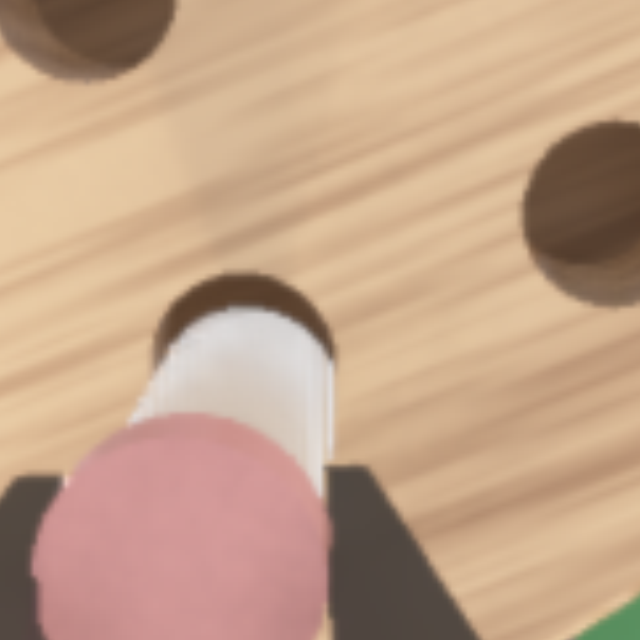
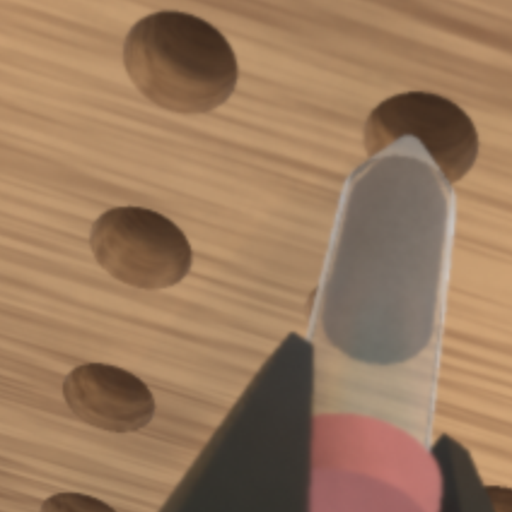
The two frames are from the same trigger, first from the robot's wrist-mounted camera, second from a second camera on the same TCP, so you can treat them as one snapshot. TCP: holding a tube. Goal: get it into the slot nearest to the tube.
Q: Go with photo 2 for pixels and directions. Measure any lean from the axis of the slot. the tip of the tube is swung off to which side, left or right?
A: left
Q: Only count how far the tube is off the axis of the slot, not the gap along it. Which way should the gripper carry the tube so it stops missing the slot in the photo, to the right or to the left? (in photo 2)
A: It should carry it to the right.
